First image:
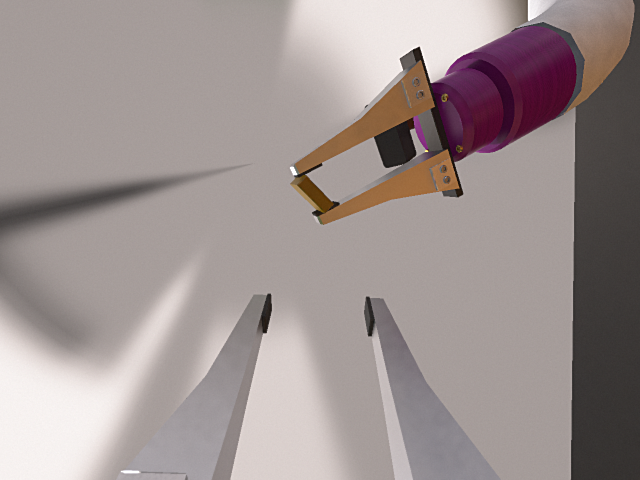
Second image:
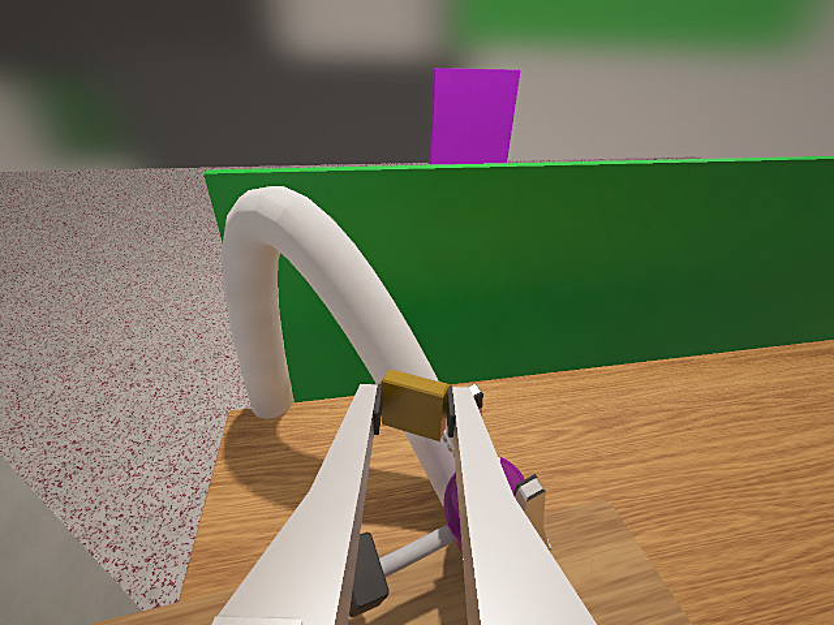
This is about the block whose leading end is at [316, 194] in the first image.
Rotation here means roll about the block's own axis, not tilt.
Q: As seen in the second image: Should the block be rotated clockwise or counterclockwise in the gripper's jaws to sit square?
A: Counterclockwise
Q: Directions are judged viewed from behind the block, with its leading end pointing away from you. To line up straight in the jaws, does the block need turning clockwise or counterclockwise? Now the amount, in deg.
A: Counterclockwise, 20°
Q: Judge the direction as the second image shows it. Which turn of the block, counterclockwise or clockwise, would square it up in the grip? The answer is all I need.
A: Counterclockwise
